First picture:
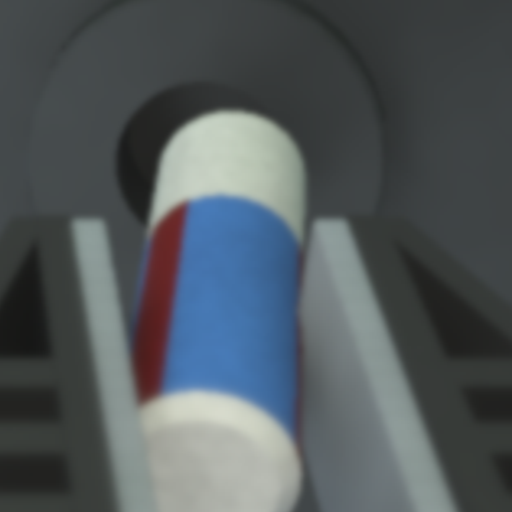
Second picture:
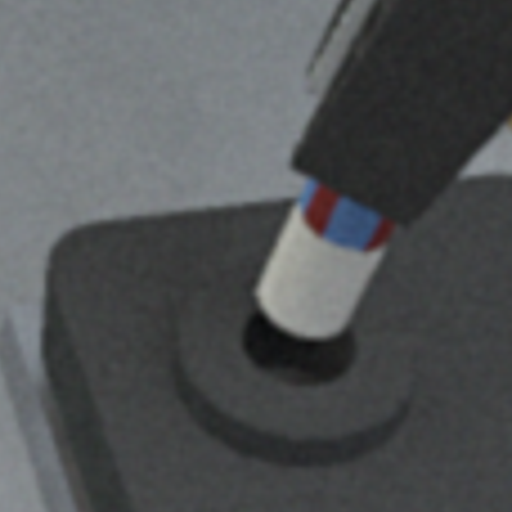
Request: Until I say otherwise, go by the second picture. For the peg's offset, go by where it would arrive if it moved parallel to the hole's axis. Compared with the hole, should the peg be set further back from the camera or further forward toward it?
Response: Further forward

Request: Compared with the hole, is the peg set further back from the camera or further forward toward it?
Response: Further back

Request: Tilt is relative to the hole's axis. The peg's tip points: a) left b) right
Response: a

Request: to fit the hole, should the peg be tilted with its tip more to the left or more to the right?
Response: right
